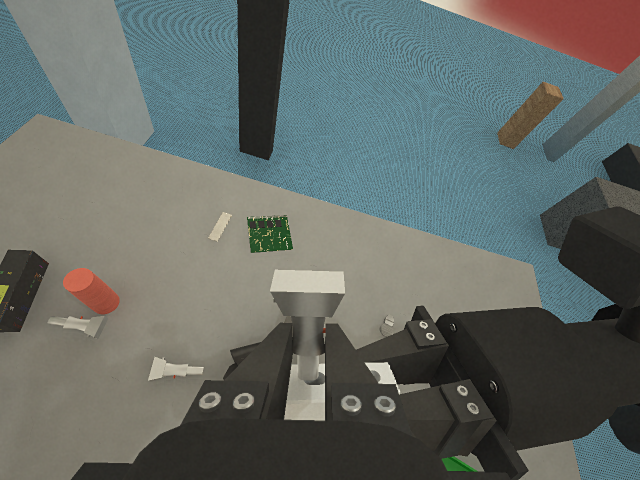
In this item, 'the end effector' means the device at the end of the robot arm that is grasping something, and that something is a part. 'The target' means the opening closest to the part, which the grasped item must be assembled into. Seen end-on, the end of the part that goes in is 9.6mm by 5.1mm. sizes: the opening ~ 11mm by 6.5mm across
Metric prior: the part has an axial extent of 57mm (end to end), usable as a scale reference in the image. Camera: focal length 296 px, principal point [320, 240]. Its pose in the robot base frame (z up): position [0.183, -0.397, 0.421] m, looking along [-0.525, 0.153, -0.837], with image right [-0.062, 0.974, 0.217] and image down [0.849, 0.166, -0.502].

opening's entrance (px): [314, 378]
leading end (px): [308, 375]
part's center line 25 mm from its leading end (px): [308, 340]
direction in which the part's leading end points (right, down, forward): [-0.02, 0.84, 0.54]
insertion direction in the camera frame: [-0.22, 0.83, 0.51]
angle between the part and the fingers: 72°
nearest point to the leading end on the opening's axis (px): [315, 377]
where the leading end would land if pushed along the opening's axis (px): [307, 376]
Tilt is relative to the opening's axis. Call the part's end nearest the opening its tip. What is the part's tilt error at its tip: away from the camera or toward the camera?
The tip is off by 4° away from the camera.
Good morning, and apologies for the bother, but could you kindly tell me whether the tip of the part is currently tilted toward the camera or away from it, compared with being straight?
Away
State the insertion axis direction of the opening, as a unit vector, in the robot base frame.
[0.45, 0.00, -0.89]
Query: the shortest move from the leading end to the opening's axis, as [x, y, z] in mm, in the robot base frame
[0.4, 3.3, 0.2]
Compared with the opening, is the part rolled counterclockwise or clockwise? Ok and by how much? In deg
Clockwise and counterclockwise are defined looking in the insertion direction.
clockwise, 11°
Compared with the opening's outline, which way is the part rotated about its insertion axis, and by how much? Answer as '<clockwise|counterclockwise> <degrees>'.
clockwise 11
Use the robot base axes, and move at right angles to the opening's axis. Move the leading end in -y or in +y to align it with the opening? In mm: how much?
+y, 3.3 mm
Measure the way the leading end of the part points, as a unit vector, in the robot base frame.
[0.43, 0.20, -0.88]
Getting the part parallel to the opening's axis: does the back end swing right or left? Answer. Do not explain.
right
